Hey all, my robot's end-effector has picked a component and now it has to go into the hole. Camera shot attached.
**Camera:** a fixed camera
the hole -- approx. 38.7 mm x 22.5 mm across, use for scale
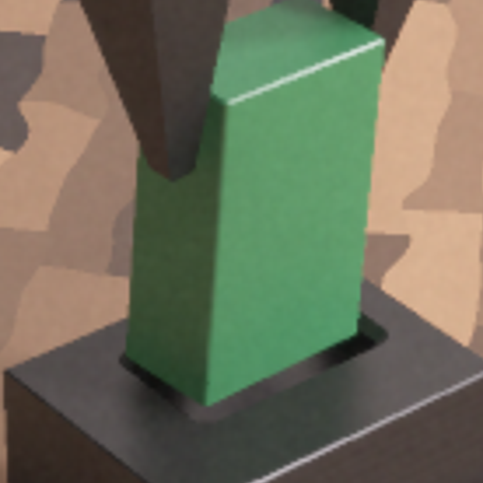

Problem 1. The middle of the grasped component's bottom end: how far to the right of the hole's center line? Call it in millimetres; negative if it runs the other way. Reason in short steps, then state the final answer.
Tip at (242, 345), hole at (254, 347)
Gap along the axis ≈ 1.6 mm
Pushed straight in, it lands at (242, 352)
Its miss has a component of 12.7 px to the left
Scale that way ≈ 5.78 px/mm
Offset = 12.7 / 5.78 = 2.2 mm
=> -2.2

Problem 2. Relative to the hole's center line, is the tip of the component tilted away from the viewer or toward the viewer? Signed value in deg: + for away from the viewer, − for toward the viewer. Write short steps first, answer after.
If it were straight, the component would be seen about 55° from end-on
It's seen about 56° from end-on
Its top leans 56 - 55 = 1° away from the viewer, so its tip points toward the viewer
=> -1

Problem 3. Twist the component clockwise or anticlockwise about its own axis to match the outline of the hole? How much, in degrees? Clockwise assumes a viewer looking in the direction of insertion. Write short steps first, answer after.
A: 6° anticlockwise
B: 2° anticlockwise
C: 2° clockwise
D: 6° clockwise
Across its tip, its midline runs from (204, 321) to (281, 370)
Matched to the hole, that would run from (208, 319) to (276, 372)
So it's rolled about 6° anticlockwise
=> D

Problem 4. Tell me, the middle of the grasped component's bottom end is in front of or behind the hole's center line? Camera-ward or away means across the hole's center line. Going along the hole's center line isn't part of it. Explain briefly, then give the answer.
Tip at (242, 345), hole at (254, 347)
Gap along the axis ≈ 1.6 mm
Pushed straight in, it lands at (242, 352)
Its miss has a component of 5.5 px toward the viewer
Scale that way ≈ 3.29 px/mm
Offset = 5.5 / 3.29 = 1.7 mm
=> in front

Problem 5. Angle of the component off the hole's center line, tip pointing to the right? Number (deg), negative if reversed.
-4
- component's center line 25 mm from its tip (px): (251, 222)
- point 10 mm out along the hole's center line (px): (254, 299)
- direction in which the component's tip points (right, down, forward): [-0.11, 0.88, 0.46]
